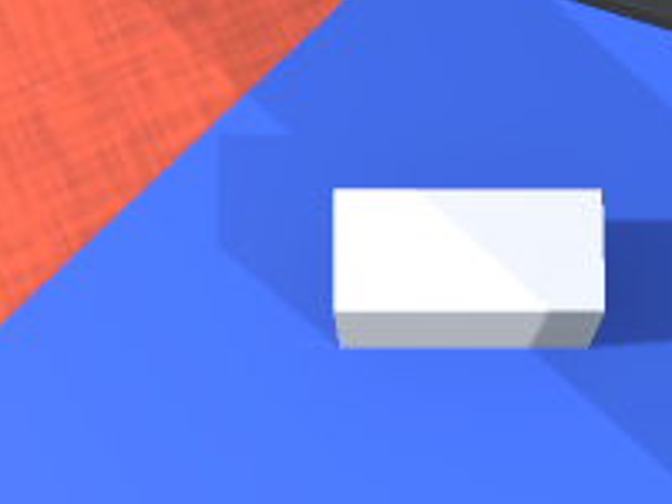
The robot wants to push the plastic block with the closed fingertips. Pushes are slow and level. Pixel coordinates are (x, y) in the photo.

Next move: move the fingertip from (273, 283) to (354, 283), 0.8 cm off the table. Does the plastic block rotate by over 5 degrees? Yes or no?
No
